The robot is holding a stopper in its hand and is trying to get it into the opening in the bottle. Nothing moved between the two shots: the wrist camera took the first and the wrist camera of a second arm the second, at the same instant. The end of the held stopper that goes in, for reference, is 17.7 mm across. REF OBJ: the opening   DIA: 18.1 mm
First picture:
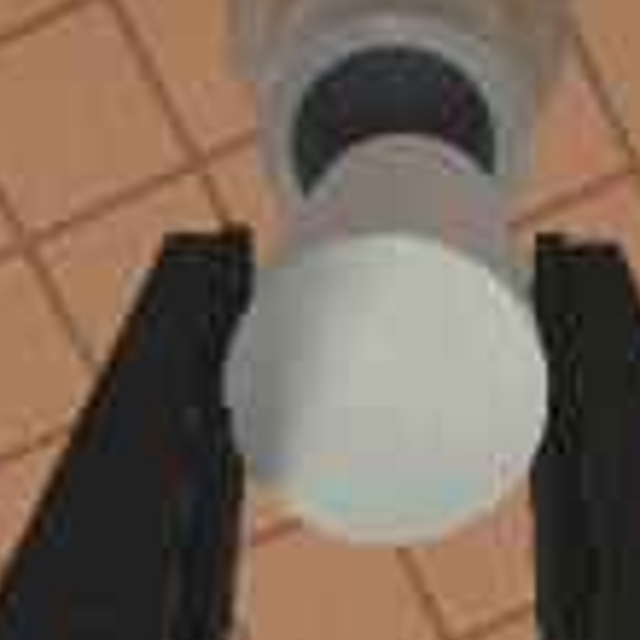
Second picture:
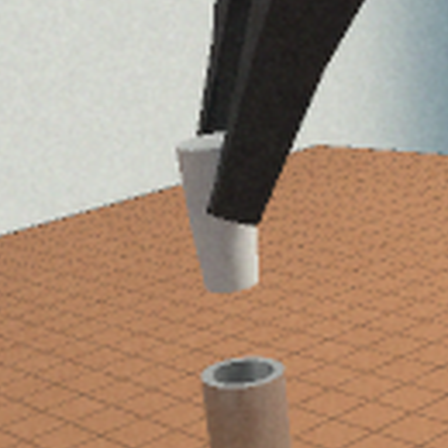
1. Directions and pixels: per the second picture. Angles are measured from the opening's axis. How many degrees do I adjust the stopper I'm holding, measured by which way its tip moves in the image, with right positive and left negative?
-2.2°
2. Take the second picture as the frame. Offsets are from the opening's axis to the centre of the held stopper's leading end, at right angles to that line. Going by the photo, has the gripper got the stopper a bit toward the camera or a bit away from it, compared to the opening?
A bit away from the camera, 1.0 mm.
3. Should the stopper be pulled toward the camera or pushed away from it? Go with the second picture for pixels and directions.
pulled
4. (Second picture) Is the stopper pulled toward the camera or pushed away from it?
pushed
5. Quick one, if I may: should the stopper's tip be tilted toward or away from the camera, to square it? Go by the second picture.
Toward
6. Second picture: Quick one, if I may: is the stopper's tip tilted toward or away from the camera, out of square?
Away
